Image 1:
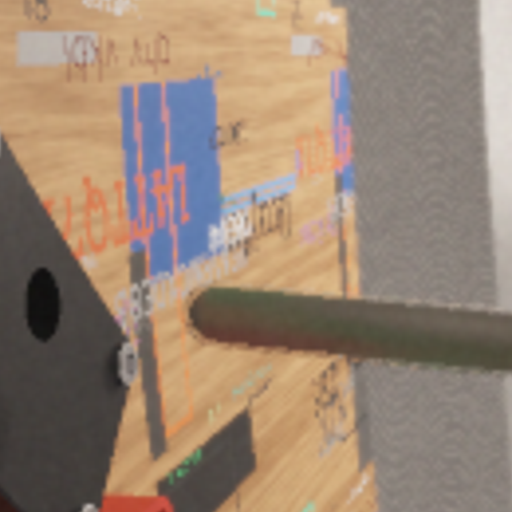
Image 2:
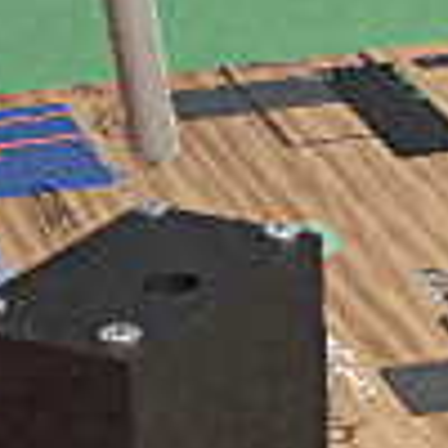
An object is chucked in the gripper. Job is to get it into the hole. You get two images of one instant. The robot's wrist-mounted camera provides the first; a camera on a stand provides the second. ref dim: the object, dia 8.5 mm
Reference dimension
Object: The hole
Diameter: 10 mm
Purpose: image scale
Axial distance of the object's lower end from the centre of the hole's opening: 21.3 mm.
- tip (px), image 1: (185, 311)
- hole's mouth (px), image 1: (43, 304)
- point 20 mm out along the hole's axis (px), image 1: (174, 301)
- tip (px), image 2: (156, 167)
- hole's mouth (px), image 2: (170, 283)
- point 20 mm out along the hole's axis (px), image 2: (164, 172)
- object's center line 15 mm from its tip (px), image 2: (142, 85)
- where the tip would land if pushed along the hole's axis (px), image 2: (163, 285)
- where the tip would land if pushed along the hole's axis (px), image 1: (45, 314)
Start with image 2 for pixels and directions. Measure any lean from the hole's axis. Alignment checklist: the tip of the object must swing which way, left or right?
left
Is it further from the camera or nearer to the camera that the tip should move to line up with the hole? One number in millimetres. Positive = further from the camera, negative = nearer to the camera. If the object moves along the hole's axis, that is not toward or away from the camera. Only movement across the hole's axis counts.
0.6
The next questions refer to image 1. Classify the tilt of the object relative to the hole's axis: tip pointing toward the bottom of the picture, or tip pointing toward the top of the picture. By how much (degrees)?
up, 6 degrees
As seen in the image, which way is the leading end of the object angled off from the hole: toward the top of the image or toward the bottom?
top
